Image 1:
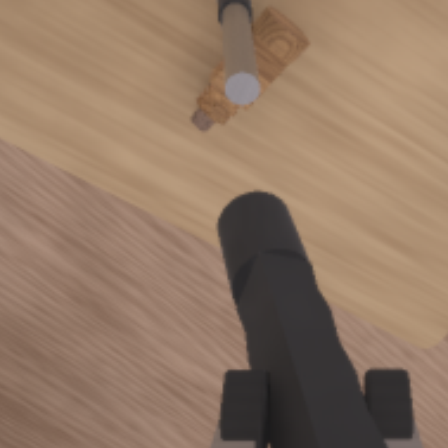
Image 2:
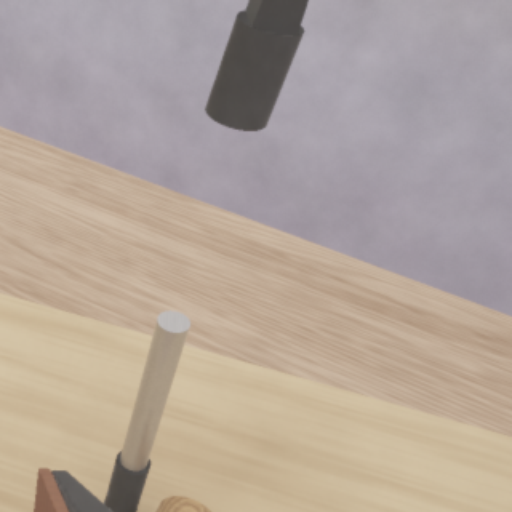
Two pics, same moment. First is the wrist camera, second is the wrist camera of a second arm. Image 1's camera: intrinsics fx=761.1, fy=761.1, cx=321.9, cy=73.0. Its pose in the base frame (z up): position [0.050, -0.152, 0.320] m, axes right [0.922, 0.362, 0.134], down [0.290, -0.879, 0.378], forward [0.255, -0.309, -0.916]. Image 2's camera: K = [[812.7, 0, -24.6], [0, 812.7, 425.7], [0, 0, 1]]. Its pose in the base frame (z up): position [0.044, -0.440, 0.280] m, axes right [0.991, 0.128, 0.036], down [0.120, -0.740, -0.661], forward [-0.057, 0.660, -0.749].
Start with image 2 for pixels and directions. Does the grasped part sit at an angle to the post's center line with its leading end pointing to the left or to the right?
Left
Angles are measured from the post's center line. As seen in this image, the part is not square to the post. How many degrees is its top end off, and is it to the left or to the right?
4 degrees, to the right
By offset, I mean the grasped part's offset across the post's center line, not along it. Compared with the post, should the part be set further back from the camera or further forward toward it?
Further back
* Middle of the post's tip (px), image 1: (242, 88)
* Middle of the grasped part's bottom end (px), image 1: (254, 223)
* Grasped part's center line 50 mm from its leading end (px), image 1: (305, 386)
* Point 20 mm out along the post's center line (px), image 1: (245, 117)
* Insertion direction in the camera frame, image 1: [-0.13, -0.38, 0.92]
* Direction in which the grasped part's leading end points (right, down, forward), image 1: [-0.24, -0.33, 0.91]
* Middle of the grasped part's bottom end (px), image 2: (235, 117)
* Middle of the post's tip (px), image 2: (173, 321)
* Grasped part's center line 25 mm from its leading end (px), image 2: (274, 13)
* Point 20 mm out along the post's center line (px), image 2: (188, 271)
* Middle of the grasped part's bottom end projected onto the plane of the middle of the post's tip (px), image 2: (175, 324)
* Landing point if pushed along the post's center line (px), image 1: (241, 93)
